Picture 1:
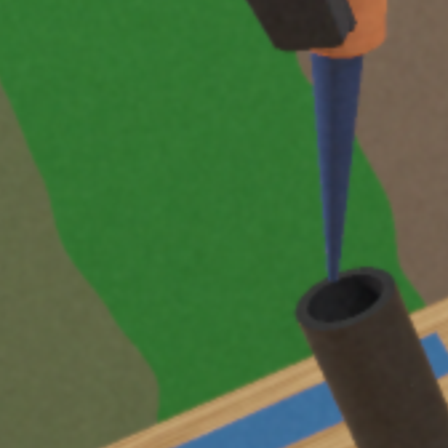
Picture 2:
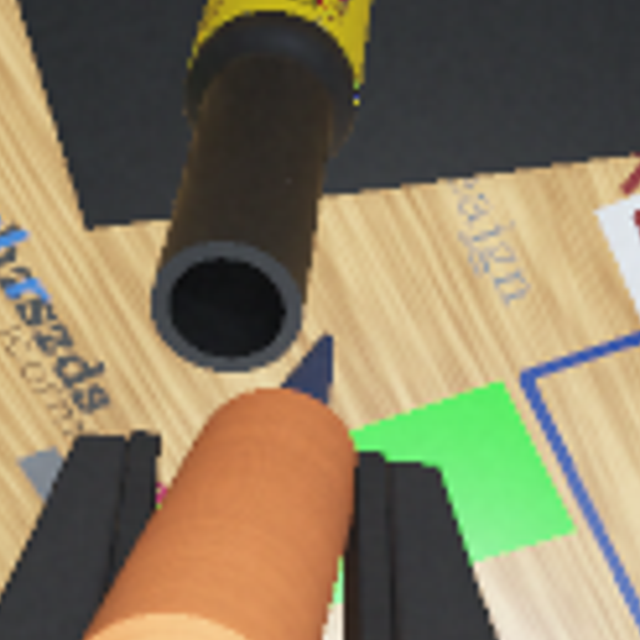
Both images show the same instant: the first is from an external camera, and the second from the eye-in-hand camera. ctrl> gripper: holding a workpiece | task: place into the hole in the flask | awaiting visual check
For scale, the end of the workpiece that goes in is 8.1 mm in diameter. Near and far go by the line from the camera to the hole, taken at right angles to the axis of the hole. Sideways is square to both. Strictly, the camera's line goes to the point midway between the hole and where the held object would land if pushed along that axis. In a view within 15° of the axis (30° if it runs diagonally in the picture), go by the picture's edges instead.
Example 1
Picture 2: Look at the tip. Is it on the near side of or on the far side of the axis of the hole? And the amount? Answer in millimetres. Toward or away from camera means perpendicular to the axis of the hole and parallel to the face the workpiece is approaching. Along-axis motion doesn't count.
near side, 6.3 mm

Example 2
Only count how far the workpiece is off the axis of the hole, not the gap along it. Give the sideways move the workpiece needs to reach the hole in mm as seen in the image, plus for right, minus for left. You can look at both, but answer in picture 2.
-11.3 mm

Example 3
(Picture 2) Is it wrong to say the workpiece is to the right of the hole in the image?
No

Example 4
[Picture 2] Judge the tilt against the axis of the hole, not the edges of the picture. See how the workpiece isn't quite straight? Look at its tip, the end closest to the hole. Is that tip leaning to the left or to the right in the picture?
Right

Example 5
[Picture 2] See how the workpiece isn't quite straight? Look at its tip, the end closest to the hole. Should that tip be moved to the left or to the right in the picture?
Left

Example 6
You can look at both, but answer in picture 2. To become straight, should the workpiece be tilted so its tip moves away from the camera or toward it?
It should be tilted so its tip moves toward the camera.

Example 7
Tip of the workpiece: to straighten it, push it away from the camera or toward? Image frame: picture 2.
Toward
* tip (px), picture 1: [333, 278]
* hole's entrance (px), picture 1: [345, 298]
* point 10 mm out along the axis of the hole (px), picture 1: [324, 251]
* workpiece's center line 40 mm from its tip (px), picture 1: [337, 66]
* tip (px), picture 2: [326, 341]
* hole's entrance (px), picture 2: [226, 309]
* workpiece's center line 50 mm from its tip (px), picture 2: [269, 485]
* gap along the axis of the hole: 12.3 mm
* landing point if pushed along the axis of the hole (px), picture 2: [334, 278]
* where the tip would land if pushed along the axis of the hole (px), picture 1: [359, 336]

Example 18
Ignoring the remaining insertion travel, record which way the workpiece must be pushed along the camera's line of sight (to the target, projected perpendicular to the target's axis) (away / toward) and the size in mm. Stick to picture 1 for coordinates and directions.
Away, 12.9 mm

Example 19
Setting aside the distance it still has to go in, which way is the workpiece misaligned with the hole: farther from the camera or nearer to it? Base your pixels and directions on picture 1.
Nearer

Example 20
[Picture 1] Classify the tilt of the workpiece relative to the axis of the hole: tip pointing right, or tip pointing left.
left

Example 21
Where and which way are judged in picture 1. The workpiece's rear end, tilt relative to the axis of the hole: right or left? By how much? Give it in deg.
right, 19 degrees
